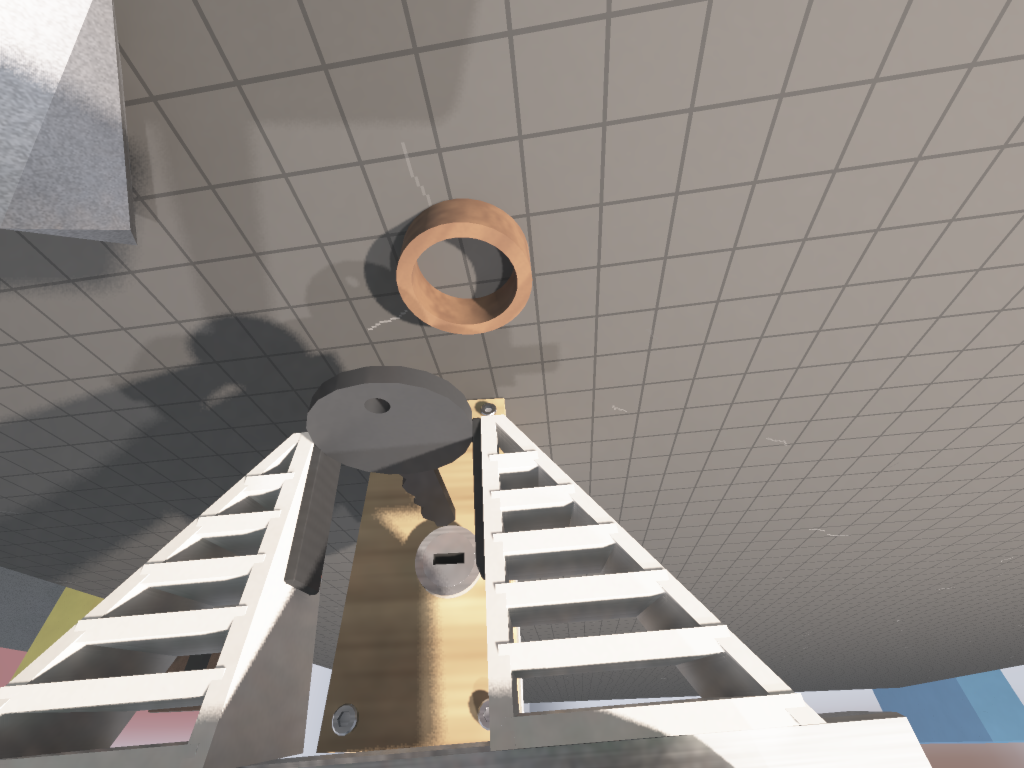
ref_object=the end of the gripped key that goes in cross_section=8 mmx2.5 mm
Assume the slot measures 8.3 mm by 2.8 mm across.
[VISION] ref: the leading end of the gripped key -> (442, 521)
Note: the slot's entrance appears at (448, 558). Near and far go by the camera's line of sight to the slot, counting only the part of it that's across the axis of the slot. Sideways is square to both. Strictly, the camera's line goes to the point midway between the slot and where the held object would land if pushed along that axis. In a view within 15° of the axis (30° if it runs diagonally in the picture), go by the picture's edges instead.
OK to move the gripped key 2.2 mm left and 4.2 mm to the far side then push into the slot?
Not yet. That move goes the wrong way. Twist the gripped key 2.2° clockwise, as seen from its back end. Move the gripped key 2.2 mm left and 4.2 mm to the near side. Then push it straight in.

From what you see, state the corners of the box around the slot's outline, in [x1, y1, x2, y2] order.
[432, 552, 464, 564]

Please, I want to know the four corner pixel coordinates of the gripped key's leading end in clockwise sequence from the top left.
(437, 517), (446, 516), (446, 525), (437, 526)

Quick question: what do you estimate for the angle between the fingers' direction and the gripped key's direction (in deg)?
93.5

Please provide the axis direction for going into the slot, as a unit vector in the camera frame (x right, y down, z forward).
[0.06, 0.65, 0.76]

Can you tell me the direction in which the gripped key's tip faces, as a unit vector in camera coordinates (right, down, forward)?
[0.10, 0.64, 0.76]

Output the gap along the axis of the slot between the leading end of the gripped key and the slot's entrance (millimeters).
13.3

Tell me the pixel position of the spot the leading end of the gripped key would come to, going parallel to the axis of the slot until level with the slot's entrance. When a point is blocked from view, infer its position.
(450, 540)

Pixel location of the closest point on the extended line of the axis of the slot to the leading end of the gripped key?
(440, 540)
